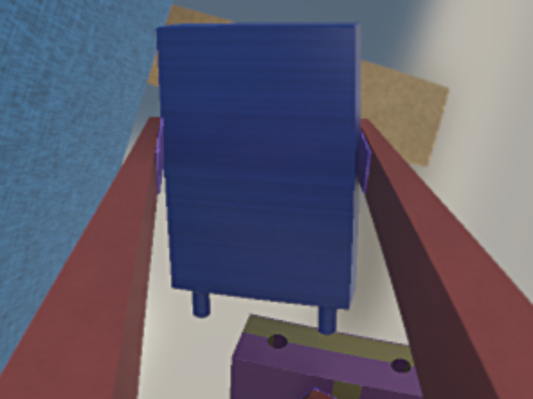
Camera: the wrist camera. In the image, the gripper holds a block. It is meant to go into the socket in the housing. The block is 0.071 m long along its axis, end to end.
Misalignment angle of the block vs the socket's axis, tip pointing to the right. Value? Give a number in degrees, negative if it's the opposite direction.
5
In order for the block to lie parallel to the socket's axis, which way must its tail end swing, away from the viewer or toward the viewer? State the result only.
Toward
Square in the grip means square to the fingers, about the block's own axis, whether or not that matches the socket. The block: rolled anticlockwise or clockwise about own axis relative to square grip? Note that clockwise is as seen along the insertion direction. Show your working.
Across its tip, its midline runs from [193, 314] to [335, 332]
Square in the fingers, that would run from [188, 326] to [335, 319]
So it's rolled about 20° clockwise
Answer: Clockwise
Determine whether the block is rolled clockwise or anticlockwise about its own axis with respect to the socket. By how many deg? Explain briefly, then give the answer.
Across its tip, its midline runs from [193, 314] to [335, 332]
Matched to the socket, that would run from [193, 314] to [336, 331]
So it's rolled about 1° clockwise
Answer: Clockwise, 1 degree
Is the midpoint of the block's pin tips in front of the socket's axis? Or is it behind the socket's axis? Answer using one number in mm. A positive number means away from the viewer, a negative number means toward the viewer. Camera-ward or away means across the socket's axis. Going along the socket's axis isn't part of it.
0.1
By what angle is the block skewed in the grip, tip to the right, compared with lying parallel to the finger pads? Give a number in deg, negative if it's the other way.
2
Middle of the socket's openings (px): [339, 354]
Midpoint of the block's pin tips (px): [262, 323]
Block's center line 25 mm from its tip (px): [261, 229]
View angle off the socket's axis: 44 degrees
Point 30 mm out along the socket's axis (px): [356, 261]
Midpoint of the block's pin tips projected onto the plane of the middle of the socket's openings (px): [261, 344]
